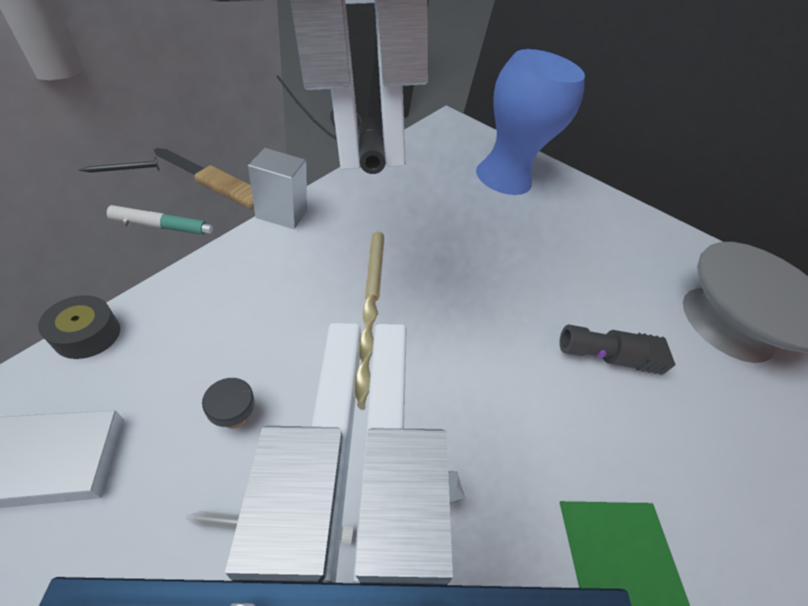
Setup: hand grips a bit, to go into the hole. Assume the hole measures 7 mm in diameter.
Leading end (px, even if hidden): [378, 235]
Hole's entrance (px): [372, 162]
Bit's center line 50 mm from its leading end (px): [368, 335]
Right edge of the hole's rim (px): [379, 162]
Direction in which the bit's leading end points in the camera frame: [0.02, -0.76, 0.64]
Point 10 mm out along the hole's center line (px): [373, 173]
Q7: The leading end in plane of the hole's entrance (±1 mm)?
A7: No
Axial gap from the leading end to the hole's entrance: 51.4 mm
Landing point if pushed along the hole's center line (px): [374, 168]
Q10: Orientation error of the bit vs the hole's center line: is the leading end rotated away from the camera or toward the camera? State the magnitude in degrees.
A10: Toward, 1°
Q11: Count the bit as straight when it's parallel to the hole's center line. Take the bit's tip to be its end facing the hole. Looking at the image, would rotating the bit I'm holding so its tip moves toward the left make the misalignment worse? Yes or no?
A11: No
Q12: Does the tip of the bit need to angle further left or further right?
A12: Further left
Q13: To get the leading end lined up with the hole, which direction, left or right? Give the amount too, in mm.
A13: Left, 0.6 mm
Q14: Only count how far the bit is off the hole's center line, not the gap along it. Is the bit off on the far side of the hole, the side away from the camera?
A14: Yes
